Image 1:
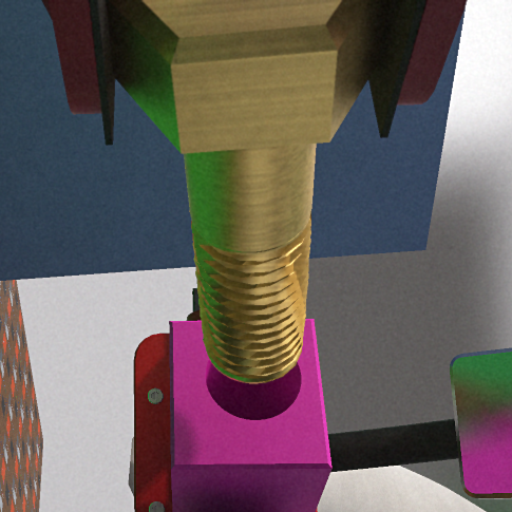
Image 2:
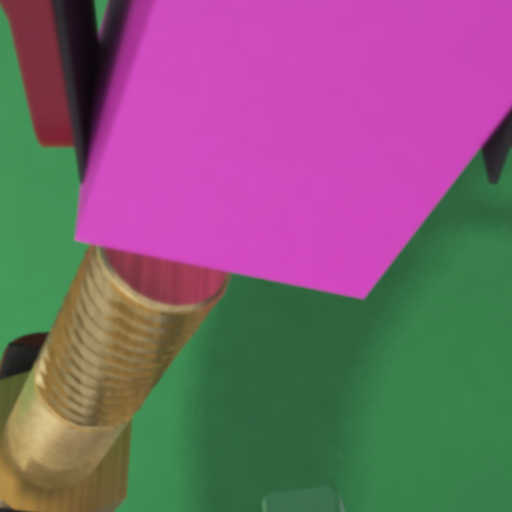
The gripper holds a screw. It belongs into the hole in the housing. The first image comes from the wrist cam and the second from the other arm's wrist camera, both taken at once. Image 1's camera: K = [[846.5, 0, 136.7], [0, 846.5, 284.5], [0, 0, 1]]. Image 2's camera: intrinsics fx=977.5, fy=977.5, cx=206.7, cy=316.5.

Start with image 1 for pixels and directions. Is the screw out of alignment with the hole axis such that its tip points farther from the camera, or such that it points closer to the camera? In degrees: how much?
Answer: 1.6 degrees closer
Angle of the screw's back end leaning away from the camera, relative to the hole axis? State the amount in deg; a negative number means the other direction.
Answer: 1.6
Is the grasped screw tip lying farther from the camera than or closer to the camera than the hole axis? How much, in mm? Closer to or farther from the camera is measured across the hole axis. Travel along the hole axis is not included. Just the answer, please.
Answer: 0.7 mm closer
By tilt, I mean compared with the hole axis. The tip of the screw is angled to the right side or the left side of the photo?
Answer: It is angled to the right side.
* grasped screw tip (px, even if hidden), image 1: (253, 342)
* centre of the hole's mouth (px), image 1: (253, 376)
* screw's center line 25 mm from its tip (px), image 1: (251, 268)
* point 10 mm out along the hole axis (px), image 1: (256, 353)
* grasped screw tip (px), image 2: (167, 248)
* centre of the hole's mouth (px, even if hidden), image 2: (198, 177)
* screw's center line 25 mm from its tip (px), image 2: (117, 333)
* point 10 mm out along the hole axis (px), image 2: (175, 227)
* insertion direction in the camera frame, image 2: [0.31, -0.55, -0.78]
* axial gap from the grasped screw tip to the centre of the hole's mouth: 15.7 mm
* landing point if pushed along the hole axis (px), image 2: (202, 172)
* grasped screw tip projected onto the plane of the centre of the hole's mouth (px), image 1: (248, 378)
